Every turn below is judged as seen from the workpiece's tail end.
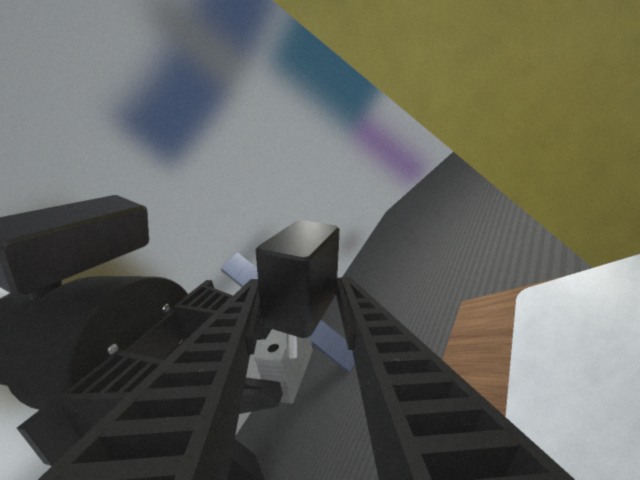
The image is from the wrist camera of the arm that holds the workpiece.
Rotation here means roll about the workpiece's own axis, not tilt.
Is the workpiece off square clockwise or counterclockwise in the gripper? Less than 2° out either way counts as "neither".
clockwise

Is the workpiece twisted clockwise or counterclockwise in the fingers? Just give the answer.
clockwise
